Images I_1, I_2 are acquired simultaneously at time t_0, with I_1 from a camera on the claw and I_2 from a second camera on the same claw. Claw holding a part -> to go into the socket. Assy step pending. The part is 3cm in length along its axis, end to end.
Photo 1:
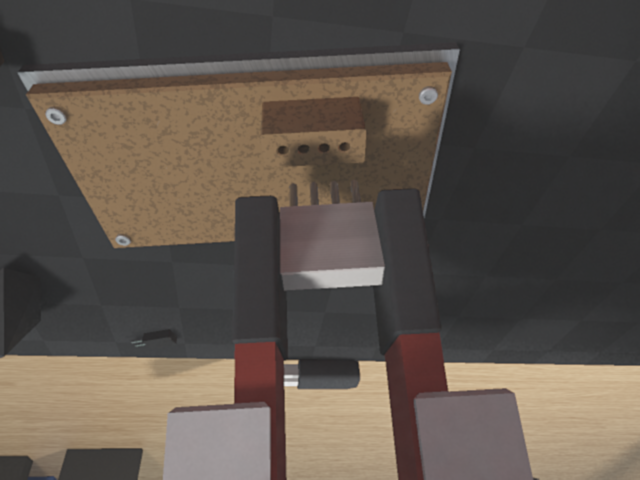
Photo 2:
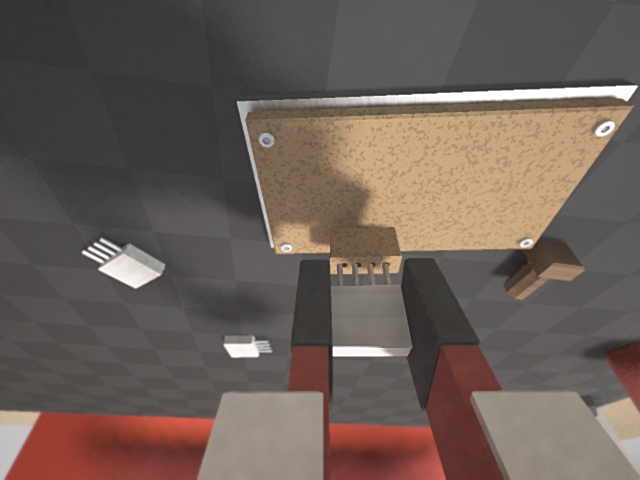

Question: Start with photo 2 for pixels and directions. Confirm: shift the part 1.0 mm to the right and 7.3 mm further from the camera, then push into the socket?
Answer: Yes. It's already straight, so go ahead.
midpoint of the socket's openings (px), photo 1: [314, 149]
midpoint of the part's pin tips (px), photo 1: [323, 184]
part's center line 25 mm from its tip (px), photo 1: [331, 262]
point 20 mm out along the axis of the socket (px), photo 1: [318, 206]
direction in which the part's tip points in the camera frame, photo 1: [-0.06, -0.75, 0.66]
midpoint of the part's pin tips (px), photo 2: [362, 265]
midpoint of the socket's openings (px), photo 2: [364, 265]
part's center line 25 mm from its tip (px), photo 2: [369, 336]
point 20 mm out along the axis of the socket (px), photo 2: [370, 315]
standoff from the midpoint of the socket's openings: 5.3 mm
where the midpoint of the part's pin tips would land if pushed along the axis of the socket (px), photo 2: [360, 253]
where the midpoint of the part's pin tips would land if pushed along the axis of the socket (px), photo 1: [322, 170]
